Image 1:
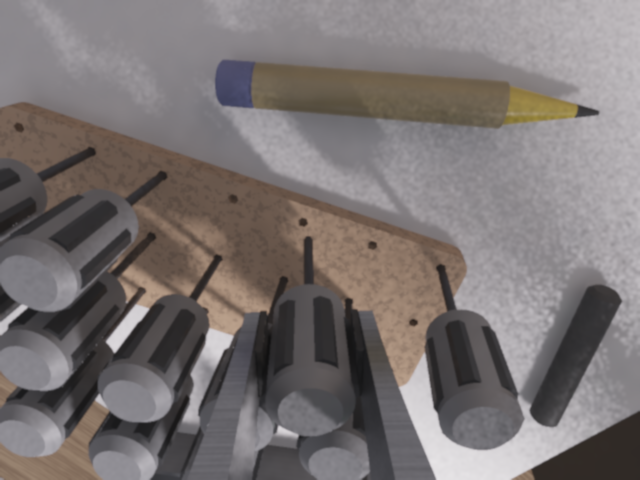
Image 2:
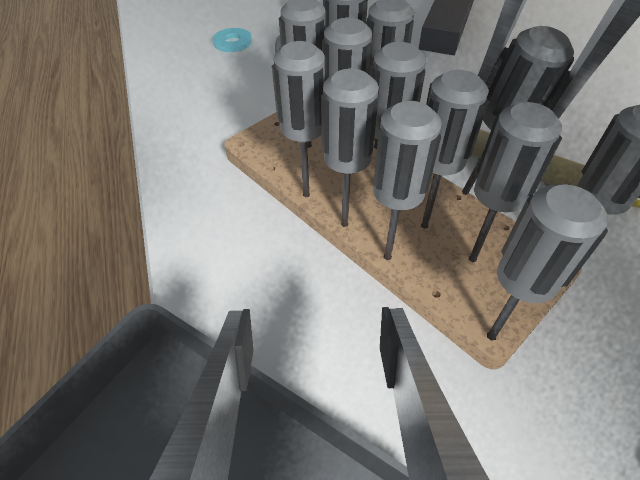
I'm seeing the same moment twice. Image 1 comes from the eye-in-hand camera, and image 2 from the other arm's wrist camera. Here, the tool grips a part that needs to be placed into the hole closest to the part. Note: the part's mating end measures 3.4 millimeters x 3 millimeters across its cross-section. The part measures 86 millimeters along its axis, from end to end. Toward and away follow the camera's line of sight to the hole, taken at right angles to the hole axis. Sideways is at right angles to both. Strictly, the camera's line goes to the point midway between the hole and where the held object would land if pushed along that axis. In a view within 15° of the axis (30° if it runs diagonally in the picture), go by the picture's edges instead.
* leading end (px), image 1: (308, 239)
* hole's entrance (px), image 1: (303, 222)
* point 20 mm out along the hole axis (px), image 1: (295, 244)
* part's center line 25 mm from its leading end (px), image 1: (308, 273)
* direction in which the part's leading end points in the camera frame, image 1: [-0.02, -0.45, 0.89]
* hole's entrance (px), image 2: (457, 197)
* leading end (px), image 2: (464, 192)
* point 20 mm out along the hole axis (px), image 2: (466, 169)
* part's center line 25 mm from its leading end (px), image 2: (483, 158)
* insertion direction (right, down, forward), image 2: [0.01, 0.62, 0.78]
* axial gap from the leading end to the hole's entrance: 8.1 mm
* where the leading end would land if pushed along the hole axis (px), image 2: (461, 203)
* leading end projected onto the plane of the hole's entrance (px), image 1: (310, 230)
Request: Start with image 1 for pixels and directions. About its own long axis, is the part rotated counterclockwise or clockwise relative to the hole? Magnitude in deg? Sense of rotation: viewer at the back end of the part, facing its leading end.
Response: Unclear from this view: somewhere between 4° counterclockwise and 34° counterclockwise. A closer look or another angle would help.
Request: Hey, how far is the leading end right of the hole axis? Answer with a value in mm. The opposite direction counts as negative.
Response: 3.8
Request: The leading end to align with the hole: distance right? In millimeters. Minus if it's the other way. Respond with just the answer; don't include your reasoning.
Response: -3.8
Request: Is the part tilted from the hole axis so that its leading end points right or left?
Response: left
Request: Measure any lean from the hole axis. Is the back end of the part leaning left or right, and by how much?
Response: Right, 7°
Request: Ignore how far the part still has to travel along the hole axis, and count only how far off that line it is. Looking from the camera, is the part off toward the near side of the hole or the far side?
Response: Far side
